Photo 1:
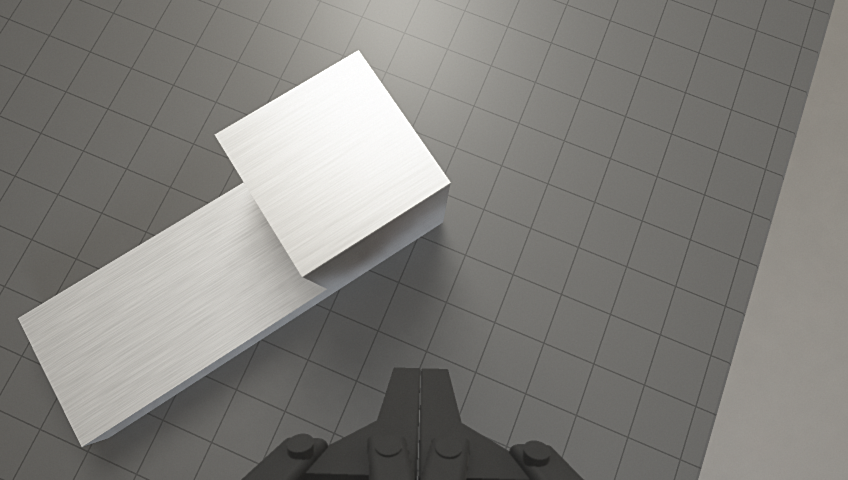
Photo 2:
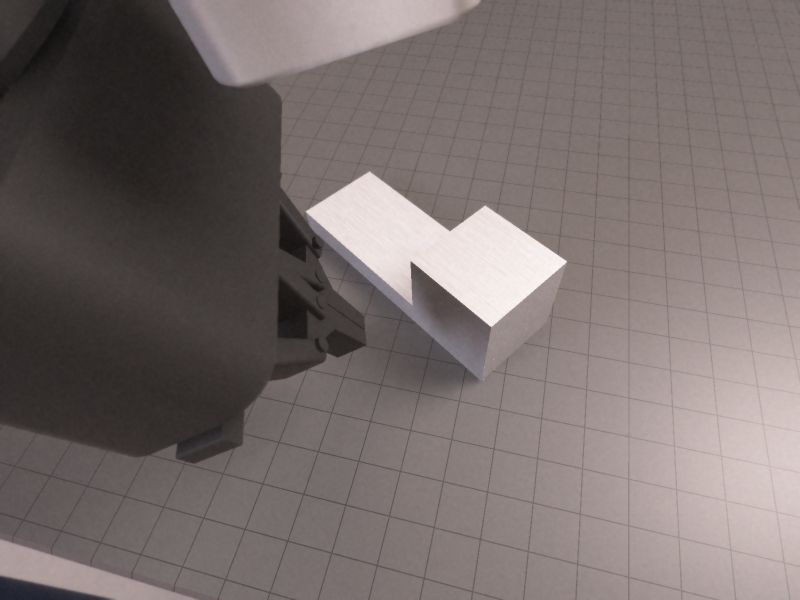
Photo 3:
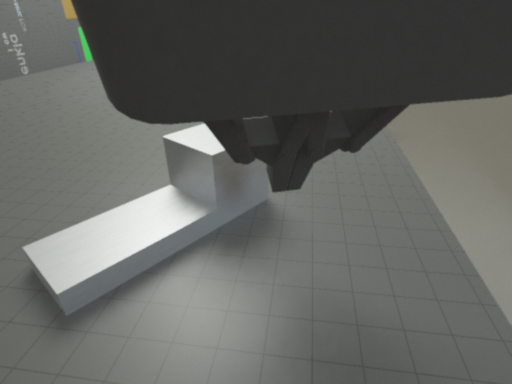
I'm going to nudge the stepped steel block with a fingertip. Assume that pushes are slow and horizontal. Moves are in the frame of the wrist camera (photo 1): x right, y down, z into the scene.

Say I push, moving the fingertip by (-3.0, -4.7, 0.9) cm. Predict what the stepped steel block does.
It slides, and turns counterclockwise by about 20° (seen from above).

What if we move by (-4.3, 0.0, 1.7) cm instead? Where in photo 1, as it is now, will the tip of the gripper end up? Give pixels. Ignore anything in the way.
(260, 372)
